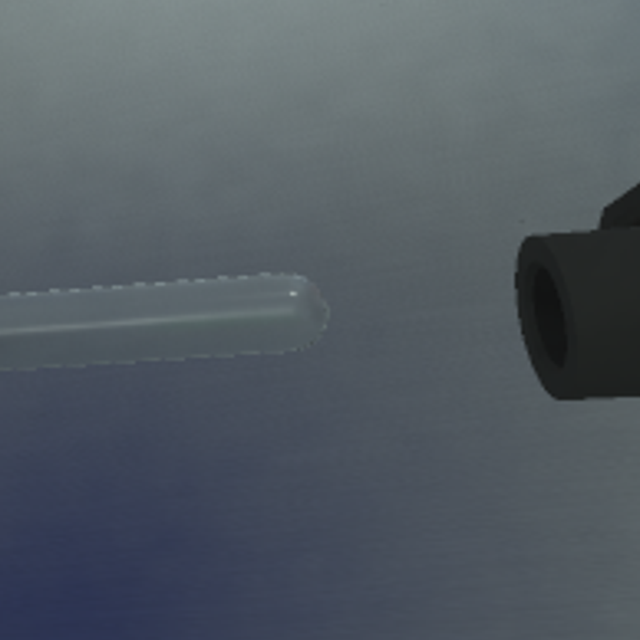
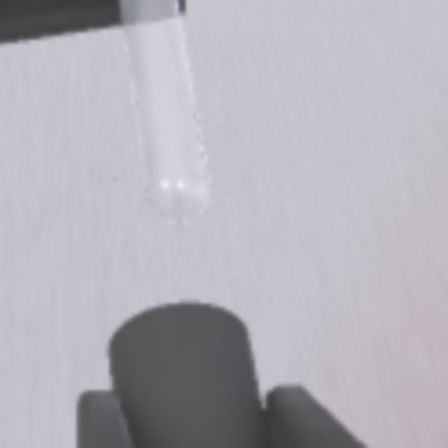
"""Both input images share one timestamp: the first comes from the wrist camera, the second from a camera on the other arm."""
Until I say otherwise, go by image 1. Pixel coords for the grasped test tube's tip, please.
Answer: (326, 309)
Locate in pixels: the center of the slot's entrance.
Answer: (544, 317)
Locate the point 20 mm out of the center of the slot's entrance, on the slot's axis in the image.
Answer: (334, 331)
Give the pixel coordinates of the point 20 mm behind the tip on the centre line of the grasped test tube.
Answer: (131, 323)
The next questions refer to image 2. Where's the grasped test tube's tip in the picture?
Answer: (181, 213)
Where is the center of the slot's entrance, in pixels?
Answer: (178, 346)
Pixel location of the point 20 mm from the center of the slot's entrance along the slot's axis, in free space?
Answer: (160, 221)
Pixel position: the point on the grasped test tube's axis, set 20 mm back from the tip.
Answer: (164, 106)
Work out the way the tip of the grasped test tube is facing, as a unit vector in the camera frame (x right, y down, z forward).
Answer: [0.02, 0.78, -0.62]
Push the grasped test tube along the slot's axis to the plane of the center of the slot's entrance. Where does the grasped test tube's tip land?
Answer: (201, 339)
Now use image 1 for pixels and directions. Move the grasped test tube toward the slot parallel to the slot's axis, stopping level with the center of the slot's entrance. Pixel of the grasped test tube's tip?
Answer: (535, 294)
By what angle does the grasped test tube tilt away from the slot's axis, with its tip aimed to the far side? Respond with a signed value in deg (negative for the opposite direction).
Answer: 0
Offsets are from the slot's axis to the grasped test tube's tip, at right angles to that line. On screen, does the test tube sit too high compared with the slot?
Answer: Yes
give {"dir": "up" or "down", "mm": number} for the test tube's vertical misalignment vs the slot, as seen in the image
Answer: {"dir": "up", "mm": 2.4}
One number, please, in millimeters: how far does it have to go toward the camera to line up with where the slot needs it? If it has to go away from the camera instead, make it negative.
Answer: +1.5 mm
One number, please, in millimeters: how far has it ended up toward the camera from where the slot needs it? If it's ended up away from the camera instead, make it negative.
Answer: -1.5 mm
